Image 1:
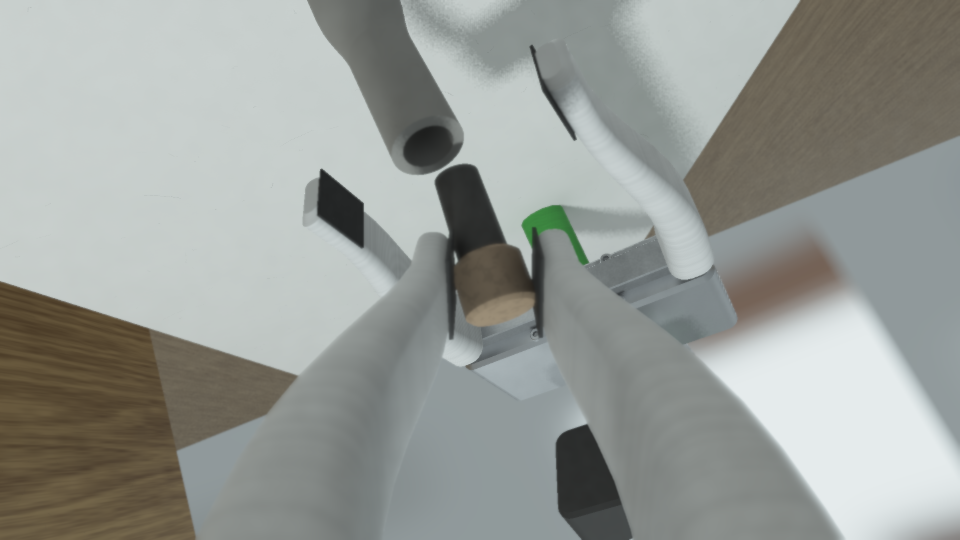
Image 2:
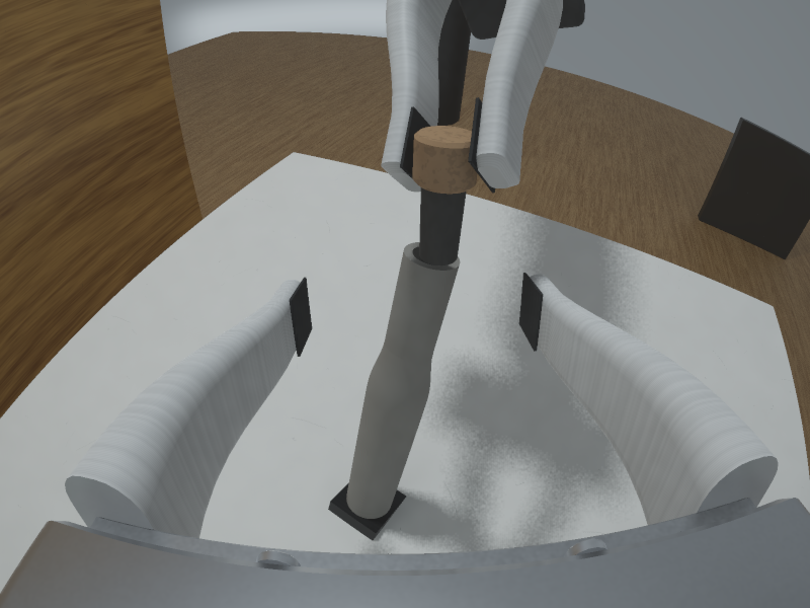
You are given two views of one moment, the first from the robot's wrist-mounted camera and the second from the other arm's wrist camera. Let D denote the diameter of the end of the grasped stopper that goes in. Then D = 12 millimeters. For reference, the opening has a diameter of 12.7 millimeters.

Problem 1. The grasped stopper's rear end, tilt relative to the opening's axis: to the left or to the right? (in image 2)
Left
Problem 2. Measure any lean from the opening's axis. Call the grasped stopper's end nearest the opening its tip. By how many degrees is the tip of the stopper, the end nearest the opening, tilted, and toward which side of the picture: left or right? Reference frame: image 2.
8° to the right
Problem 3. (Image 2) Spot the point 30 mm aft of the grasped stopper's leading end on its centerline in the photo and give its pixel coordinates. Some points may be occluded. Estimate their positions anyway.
x=446, y=157
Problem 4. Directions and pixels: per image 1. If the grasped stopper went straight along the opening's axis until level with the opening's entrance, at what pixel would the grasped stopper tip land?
x=449, y=163
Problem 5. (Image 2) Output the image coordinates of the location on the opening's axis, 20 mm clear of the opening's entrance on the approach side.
x=446, y=196
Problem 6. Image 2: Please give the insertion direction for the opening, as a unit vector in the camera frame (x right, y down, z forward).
[-0.19, 0.82, 0.55]
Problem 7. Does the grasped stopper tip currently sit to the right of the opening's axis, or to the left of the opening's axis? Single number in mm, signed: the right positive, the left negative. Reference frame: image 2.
2
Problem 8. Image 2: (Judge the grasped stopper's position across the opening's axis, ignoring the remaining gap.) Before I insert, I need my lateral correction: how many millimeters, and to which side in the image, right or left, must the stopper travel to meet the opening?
2 mm, left
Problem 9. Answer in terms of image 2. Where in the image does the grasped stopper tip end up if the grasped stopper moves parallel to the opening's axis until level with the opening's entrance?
x=434, y=269
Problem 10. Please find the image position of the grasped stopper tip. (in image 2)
x=438, y=254
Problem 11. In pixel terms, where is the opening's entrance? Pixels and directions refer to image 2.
x=432, y=255
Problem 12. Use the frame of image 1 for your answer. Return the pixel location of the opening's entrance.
x=428, y=146
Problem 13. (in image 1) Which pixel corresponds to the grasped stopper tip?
x=456, y=177
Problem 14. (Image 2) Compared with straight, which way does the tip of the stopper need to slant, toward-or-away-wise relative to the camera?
Toward the camera
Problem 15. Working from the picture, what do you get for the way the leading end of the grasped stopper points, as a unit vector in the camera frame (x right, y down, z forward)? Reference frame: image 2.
[-0.03, 0.77, 0.64]
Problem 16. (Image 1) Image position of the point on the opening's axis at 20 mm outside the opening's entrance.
x=459, y=207
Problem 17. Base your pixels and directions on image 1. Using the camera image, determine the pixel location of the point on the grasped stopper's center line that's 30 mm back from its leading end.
x=494, y=286
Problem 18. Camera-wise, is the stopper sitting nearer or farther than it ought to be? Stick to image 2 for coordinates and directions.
nearer
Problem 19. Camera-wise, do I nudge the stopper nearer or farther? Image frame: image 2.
farther
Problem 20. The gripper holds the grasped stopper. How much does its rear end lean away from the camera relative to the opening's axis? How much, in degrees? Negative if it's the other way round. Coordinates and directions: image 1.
8
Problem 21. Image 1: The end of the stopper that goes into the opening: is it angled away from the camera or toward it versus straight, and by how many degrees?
Toward the camera, 8°
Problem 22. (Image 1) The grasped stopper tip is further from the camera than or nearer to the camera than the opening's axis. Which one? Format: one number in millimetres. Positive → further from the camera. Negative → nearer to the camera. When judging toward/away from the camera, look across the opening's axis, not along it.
9
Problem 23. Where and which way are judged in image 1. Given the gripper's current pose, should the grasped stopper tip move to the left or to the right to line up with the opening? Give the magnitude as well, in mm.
Left, 3 mm
